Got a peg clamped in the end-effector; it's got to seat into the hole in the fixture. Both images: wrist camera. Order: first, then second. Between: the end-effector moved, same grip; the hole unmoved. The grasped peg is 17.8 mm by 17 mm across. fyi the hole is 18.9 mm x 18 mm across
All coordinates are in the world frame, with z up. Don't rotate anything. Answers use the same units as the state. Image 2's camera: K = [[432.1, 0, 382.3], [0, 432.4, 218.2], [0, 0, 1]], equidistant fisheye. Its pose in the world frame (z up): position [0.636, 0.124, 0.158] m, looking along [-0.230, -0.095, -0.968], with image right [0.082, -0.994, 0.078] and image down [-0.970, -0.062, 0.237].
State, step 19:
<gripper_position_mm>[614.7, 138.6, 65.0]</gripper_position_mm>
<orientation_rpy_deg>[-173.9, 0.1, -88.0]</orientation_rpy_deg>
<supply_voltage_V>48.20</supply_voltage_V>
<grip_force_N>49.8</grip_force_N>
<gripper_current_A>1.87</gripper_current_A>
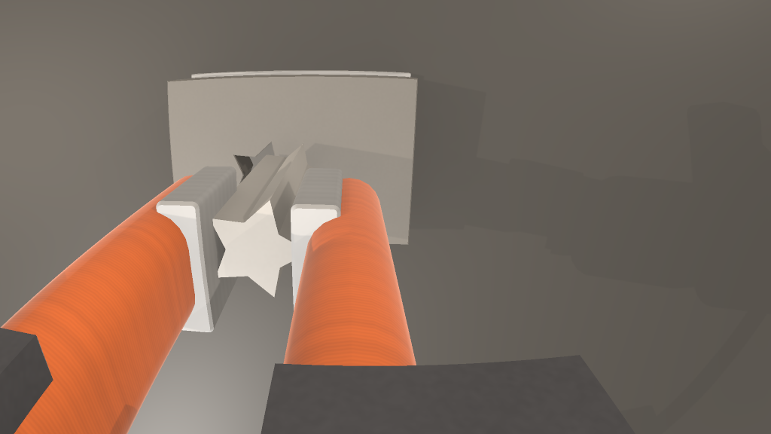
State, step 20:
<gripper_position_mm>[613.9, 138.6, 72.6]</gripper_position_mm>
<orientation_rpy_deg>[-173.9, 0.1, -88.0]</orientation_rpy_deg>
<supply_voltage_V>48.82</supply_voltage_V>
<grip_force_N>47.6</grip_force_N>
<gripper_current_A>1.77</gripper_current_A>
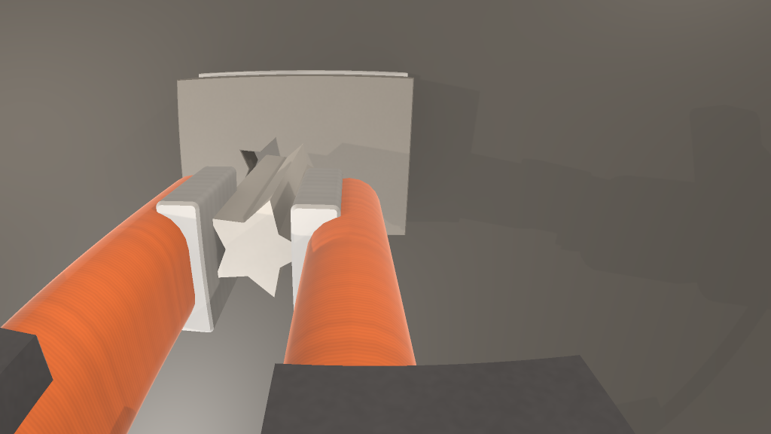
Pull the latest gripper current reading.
1.77 A
